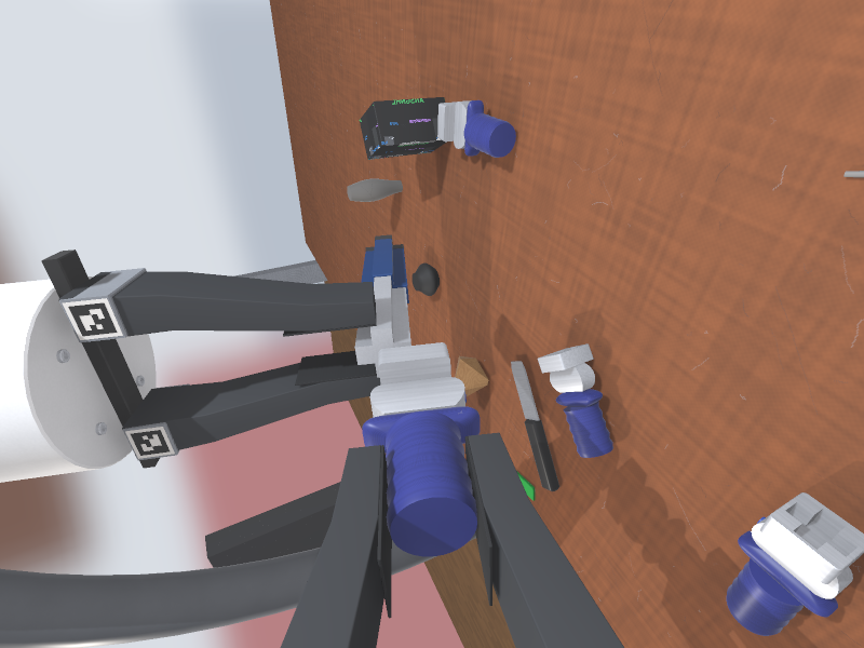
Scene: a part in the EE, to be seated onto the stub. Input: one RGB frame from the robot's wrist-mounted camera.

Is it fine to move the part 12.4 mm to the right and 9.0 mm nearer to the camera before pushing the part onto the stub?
Not yet. That move goes the wrong way. Move the part 12.4 mm to the left and 9.0 mm nearer to the camera. Then push it straight on.
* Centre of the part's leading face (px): (415, 373)
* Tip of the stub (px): (384, 353)
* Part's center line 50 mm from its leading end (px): (425, 461)
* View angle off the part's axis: 34°
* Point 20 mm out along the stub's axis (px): (383, 380)
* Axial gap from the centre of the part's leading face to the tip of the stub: 2.7 mm
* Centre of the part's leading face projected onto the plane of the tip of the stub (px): (414, 370)
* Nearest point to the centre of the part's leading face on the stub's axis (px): (384, 356)
